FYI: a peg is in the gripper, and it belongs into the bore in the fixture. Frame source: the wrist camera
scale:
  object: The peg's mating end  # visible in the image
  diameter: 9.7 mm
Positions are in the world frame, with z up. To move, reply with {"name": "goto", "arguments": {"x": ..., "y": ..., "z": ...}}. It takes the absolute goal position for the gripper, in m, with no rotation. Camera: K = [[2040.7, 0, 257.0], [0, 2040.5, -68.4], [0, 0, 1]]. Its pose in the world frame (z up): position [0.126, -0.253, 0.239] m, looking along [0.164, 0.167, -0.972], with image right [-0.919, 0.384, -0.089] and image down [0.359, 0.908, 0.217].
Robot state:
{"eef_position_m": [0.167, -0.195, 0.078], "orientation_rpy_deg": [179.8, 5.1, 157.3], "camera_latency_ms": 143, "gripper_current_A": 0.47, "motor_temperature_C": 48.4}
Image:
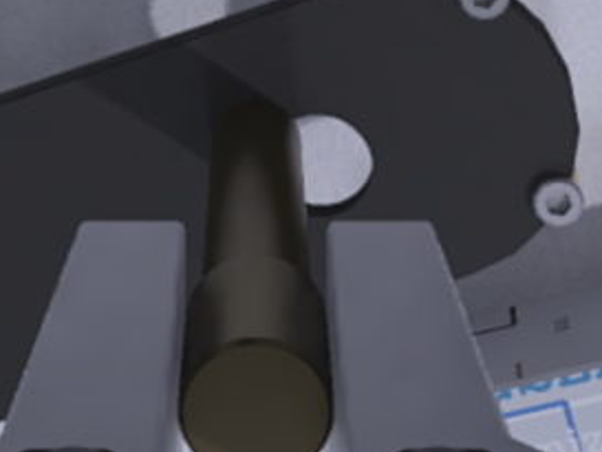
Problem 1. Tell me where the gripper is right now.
[0.167, -0.195, 0.078]
